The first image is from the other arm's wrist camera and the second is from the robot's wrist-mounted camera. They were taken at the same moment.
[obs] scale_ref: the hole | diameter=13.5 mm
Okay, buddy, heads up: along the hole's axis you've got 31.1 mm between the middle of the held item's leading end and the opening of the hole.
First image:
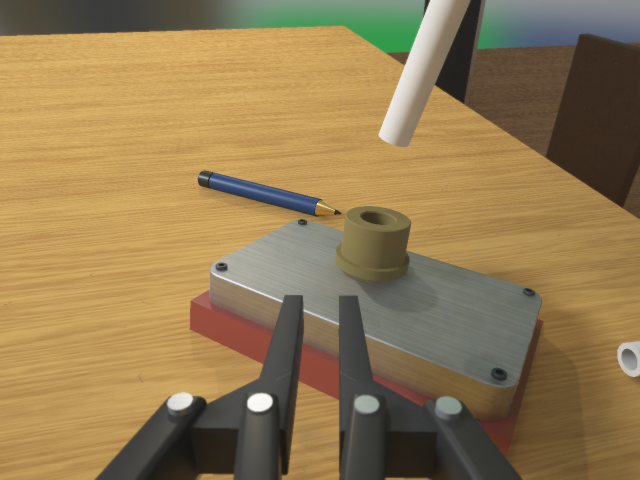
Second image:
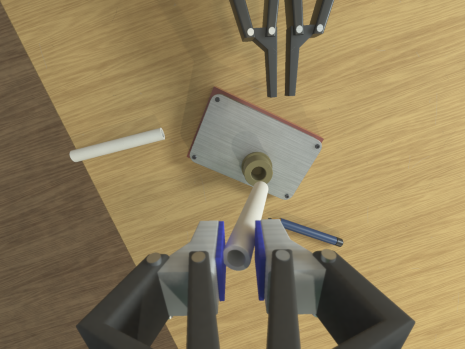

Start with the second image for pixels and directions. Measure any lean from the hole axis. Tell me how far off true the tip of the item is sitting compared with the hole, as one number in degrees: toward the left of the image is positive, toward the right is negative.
-10°
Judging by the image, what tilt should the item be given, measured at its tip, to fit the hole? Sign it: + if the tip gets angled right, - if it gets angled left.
-10°
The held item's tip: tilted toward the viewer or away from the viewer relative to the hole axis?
Away
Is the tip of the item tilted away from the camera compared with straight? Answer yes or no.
yes
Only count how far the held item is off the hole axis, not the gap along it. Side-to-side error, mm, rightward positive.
-1 mm
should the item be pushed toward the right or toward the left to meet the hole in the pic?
toward the right
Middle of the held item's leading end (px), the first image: [393, 139]
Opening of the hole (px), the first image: [378, 217]
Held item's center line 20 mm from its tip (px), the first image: [415, 87]
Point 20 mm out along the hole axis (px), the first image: [385, 168]
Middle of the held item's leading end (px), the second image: [260, 188]
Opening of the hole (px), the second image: [258, 173]
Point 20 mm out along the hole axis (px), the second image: [260, 182]
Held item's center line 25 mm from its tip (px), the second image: [256, 199]
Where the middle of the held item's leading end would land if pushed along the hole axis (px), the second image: [257, 173]
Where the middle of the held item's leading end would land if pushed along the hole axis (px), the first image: [381, 218]
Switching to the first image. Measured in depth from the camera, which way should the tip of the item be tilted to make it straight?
Toward the camera
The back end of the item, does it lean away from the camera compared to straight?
No
